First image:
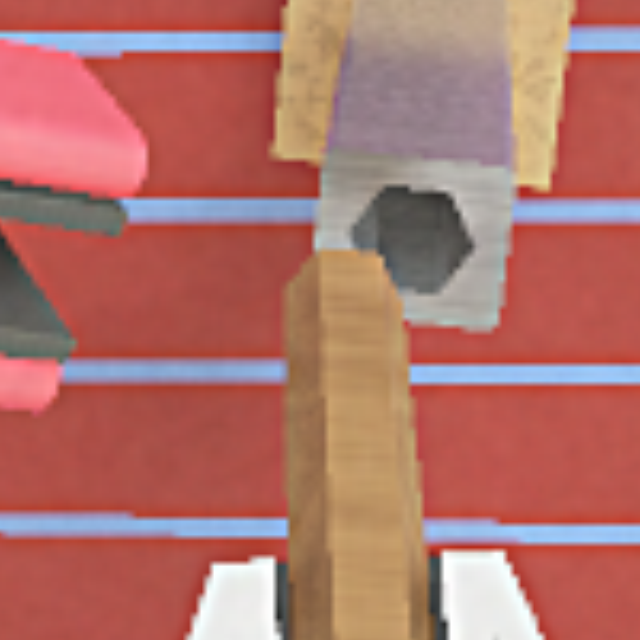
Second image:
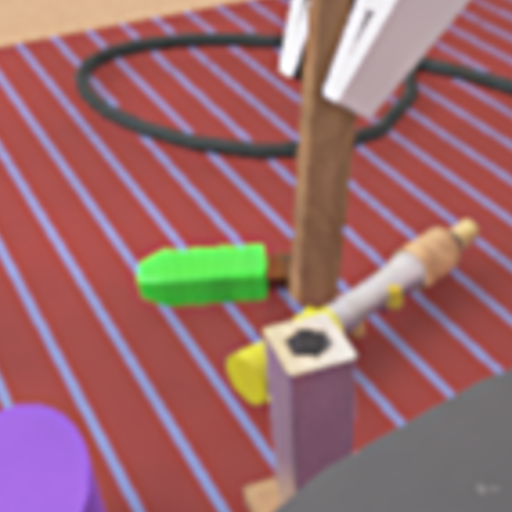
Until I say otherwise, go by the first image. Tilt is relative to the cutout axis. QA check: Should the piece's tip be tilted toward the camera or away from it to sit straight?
The tip should be tilted 8° away from the camera.

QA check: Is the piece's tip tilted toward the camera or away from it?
The tip is tilted 8° toward the camera.

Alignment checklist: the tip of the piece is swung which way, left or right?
left

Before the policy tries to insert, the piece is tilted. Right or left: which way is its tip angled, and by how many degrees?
Left, 5 degrees

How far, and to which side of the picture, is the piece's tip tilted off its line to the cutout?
5° to the left

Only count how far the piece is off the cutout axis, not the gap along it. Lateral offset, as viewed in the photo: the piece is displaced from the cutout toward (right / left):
Left
